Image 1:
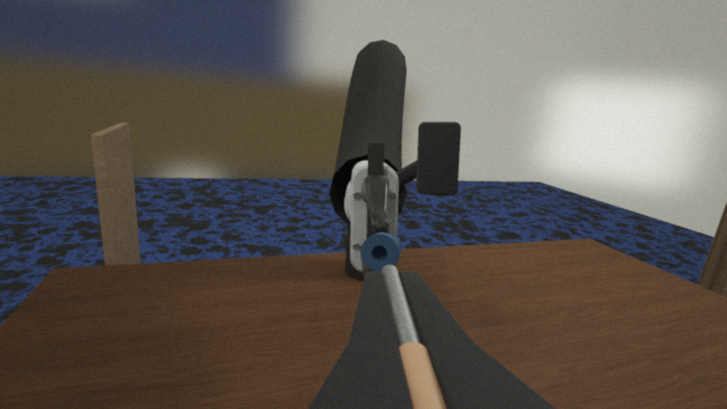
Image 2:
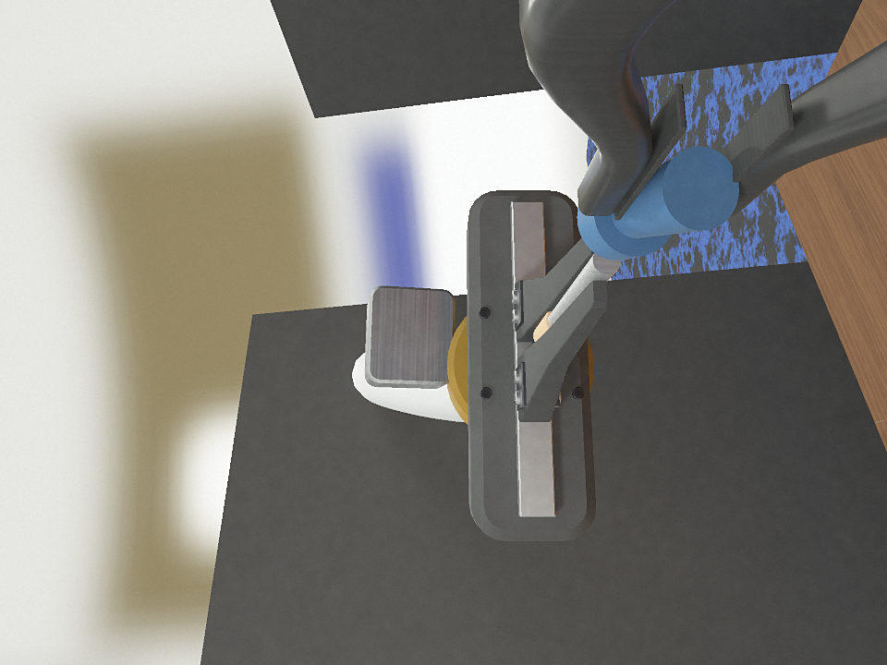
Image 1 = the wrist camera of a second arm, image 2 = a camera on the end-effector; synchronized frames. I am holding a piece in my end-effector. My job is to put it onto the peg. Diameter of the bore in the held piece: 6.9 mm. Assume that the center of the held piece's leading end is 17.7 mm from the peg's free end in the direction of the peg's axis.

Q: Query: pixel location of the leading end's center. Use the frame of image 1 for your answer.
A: (379, 253)
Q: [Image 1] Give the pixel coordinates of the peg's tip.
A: (389, 272)
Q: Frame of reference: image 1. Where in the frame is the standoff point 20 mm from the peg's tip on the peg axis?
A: (385, 257)
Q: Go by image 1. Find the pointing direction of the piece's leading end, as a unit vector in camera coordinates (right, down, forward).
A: [-0.20, -0.01, -0.98]
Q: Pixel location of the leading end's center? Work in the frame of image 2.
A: (616, 219)
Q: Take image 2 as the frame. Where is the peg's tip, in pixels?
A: (606, 260)
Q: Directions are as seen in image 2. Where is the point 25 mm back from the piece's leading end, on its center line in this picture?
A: (684, 194)
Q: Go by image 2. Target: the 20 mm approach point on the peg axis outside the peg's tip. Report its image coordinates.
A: (633, 228)
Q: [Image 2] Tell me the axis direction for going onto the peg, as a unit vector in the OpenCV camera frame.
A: [0.00, 0.22, 0.98]
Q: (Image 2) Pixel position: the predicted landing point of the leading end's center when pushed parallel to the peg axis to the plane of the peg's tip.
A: (594, 249)
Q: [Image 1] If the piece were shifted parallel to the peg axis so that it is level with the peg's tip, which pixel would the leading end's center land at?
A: (382, 266)
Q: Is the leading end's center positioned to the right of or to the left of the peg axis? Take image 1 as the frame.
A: Left
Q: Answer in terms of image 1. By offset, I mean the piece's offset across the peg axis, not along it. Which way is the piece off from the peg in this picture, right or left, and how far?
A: Left, 2.1 mm
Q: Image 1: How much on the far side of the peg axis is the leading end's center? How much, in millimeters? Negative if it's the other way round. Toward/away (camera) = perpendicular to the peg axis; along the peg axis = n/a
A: -3.3
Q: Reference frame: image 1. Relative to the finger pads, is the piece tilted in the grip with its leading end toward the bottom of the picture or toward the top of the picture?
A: Up
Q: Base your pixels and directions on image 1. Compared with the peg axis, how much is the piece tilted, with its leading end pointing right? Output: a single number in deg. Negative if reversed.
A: -10
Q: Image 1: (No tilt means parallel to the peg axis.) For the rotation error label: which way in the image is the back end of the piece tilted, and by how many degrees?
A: Right, 10°
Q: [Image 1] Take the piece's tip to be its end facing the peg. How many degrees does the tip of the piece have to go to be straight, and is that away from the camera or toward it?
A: 13°, away from the camera
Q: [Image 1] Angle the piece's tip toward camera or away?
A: away
